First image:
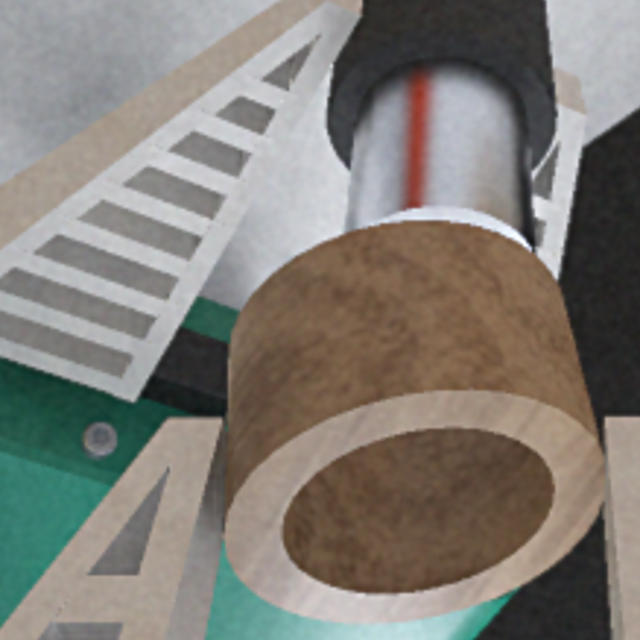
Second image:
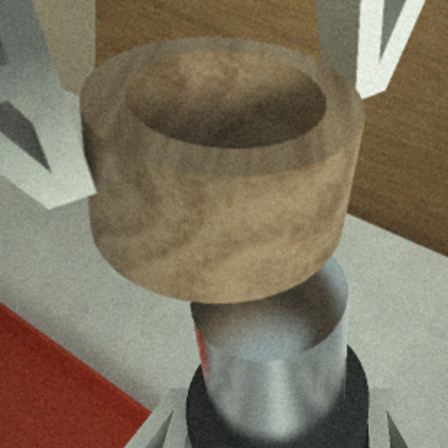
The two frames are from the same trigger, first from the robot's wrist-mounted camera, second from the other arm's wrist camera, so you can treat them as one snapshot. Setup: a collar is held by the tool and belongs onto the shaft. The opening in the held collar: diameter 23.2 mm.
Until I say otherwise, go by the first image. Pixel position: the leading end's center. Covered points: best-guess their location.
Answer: (400, 337)
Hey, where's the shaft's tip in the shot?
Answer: (438, 279)
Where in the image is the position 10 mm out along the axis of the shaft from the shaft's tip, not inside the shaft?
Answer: (437, 359)
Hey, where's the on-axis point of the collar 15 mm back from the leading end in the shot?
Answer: (417, 486)
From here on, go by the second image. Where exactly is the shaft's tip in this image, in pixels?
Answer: (270, 291)
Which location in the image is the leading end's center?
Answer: (222, 208)
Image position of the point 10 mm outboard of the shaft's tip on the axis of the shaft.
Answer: (265, 239)
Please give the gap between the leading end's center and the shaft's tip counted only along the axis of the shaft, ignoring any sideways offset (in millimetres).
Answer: 12.0 mm
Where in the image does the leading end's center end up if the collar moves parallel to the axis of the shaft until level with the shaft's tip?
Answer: (230, 271)
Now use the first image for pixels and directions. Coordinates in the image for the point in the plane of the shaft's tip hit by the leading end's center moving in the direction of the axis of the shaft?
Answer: (405, 240)
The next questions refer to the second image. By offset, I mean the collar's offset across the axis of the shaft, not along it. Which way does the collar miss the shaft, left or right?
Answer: left
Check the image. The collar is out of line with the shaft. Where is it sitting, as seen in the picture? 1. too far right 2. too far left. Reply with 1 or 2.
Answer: 2
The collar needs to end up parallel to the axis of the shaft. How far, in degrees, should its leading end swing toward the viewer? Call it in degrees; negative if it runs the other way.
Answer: -1
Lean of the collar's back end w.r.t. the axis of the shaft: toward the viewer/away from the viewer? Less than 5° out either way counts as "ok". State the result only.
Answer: ok
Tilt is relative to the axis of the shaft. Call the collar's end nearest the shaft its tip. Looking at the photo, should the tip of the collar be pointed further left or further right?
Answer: It should be pointed further right.
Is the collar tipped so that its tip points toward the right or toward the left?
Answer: Its tip points toward the left.
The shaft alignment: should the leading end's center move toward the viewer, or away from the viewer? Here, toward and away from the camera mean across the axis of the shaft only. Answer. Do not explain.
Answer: Toward
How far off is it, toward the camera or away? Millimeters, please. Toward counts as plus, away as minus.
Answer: -4.6 mm
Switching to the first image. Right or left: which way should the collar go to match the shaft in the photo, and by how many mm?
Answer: Right, 3.7 mm
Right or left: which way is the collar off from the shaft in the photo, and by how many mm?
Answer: Left, 3.7 mm
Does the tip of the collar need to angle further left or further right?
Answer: Further right
